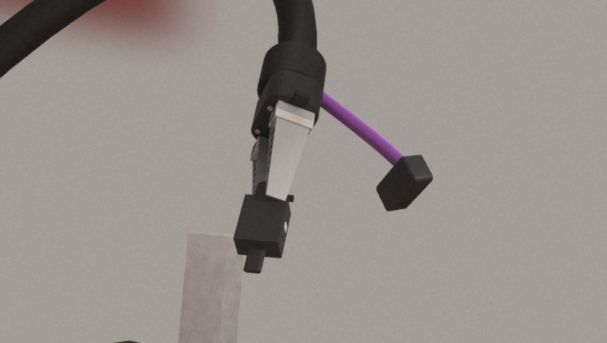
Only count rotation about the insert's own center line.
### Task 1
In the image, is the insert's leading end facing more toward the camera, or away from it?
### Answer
toward

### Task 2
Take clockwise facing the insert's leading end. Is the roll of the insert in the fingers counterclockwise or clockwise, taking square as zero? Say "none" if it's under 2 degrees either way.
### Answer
counterclockwise

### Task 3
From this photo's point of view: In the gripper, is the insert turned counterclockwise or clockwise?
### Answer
counterclockwise

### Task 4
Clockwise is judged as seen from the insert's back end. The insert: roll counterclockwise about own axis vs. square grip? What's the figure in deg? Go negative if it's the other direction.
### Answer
-27
